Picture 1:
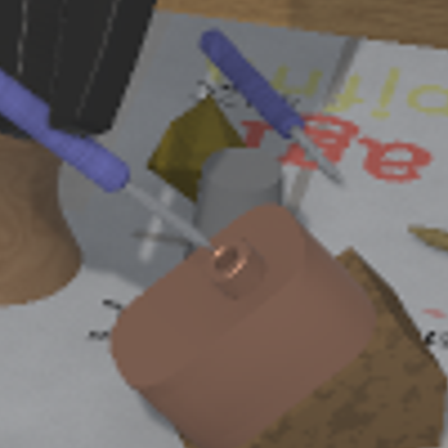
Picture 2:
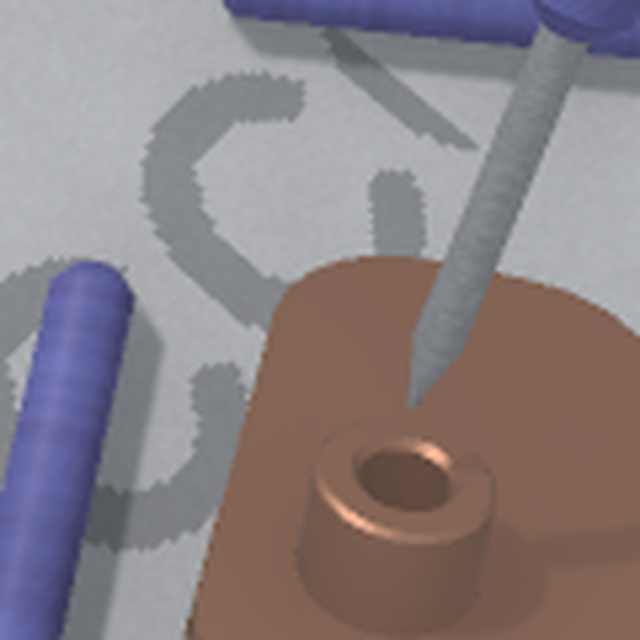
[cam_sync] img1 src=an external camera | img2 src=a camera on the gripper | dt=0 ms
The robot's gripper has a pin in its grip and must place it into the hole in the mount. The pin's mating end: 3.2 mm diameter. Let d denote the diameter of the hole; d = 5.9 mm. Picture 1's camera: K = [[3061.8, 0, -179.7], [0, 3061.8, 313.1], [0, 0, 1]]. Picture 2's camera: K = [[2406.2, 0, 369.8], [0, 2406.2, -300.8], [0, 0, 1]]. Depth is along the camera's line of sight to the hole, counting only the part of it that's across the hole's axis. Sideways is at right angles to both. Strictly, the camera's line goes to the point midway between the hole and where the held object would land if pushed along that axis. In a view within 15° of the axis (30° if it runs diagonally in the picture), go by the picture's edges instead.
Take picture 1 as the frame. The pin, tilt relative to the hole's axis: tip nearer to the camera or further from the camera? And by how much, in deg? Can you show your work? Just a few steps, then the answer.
If it were straight, the pin would be seen about 52° from end-on
It's seen about 64° from end-on
Its rear end leans 64 - 52 = 12° further from the camera, so its tip points nearer to the camera
Final answer: 12° nearer
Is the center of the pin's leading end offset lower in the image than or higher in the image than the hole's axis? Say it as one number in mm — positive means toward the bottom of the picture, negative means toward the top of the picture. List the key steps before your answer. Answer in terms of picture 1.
Tip at (211, 248), hole at (224, 258)
Gap along the axis ≈ 4.7 mm
Pushed straight in, it lands at (223, 260)
Its miss has a component of 2.5 px toward the bottom of the picture
Scale that way ≈ 4.54 px/mm
Offset = 2.5 / 4.54 = 0.6 mm
Final answer: 0.6
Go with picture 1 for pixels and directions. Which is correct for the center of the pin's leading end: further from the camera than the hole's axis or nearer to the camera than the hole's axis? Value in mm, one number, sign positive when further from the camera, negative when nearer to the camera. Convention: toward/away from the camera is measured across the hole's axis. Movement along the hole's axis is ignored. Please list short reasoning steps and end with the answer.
Picture 1: tip at (211, 248), hole at (224, 258)
Picture 2: tip at (411, 406), hole at (406, 473)
Let g be the gap along the axis, d the offset away from picture 1's camera, and s the offset downward in picture 1
s ≈ 0.6 mm
In picture 1 it looks 3.4 mm out along the axis: 0.78 g + 0.62 d = 3.4
In picture 2 it looks -0.5 mm across the axis (right is positive): 0.98 d - 0.21 s = -0.5
Solving: g = 4.7 mm, d = -0.4 mm
Final answer: -0.4
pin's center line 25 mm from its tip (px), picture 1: (128, 186)
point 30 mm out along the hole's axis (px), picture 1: (147, 181)
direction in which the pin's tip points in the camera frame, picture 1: [0.77, 0.53, 0.35]
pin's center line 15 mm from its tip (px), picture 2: (497, 196)
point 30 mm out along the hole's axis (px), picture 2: (489, 58)
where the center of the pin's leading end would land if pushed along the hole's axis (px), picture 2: (399, 467)
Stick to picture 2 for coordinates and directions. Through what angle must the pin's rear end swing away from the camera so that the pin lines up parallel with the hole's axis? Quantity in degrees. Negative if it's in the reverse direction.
-10
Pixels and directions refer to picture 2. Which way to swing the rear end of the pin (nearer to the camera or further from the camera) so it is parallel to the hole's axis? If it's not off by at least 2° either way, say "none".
nearer
